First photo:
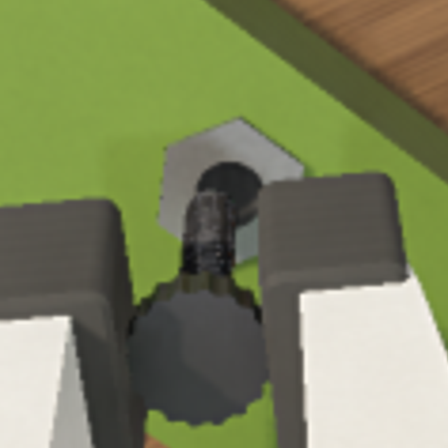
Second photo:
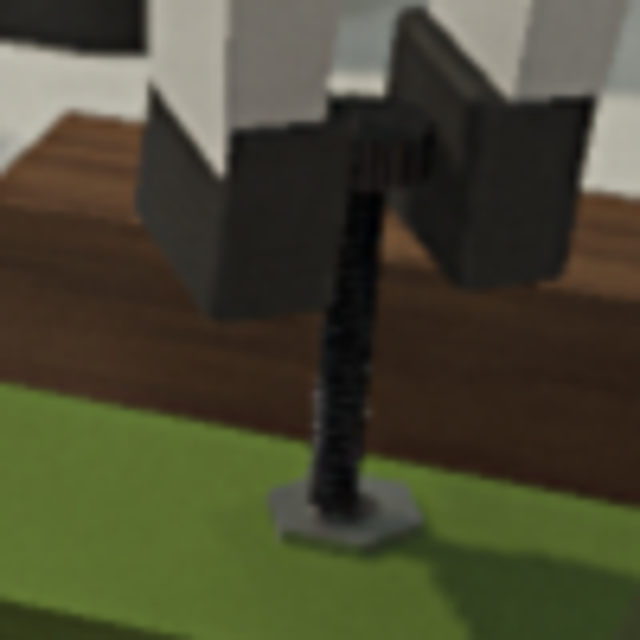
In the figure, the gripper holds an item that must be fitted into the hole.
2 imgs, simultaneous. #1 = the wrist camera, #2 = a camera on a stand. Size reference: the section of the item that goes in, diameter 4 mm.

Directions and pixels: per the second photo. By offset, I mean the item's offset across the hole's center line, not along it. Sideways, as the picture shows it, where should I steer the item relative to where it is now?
Further right
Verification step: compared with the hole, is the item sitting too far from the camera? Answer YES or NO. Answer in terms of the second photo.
NO
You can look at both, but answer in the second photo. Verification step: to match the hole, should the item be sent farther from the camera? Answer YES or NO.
YES
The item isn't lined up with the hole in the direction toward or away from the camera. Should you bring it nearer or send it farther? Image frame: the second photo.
Farther
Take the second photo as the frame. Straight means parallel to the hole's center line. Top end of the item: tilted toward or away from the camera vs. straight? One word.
toward
